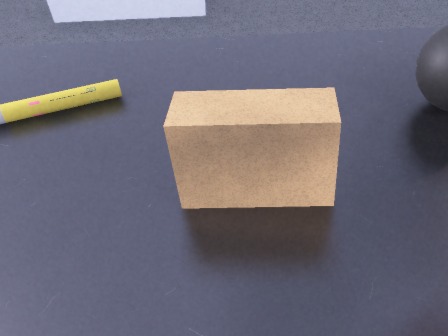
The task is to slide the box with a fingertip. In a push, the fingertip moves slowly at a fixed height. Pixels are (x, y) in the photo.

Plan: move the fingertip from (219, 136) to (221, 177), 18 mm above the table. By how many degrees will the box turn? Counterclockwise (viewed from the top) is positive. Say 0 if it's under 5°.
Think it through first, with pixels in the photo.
In the photo, it goes mostly down.
The center of mass is at (255, 149). Projected to the push's height, it's at (256, 167).
The push's line passes left of the center of mass.
Pushing down, left of the center of mass, turns it counterclockwise.
Answer: 29
